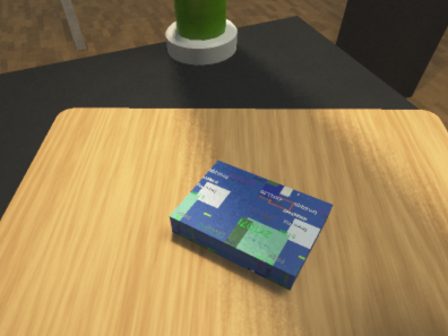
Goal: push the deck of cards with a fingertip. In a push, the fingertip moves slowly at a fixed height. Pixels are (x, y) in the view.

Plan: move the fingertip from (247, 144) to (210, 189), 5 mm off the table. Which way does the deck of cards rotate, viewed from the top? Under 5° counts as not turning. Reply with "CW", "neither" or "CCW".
CCW
